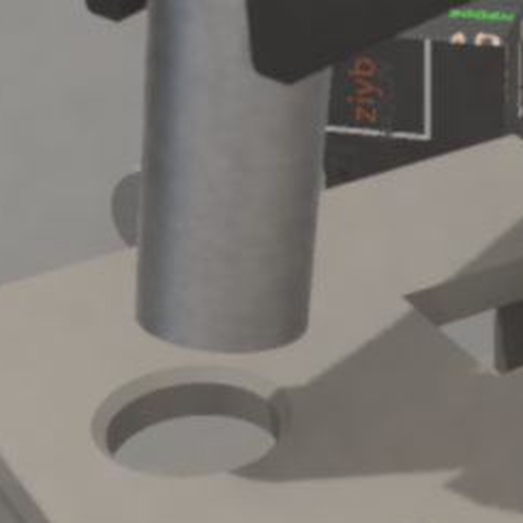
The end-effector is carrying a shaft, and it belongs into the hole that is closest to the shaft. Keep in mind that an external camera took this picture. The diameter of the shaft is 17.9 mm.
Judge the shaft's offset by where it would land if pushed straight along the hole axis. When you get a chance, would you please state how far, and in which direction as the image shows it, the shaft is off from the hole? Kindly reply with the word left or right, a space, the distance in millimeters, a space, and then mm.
right 4.1 mm
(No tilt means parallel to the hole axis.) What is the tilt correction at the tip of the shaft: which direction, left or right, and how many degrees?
Right, 8°
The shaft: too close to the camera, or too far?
Too close
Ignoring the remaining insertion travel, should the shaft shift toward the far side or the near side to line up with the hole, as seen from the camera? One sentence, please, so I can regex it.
It should shift toward the far side.
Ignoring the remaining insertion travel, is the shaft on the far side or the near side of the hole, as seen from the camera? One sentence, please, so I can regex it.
It is on the near side.
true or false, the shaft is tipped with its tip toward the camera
true
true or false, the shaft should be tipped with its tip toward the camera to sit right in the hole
false
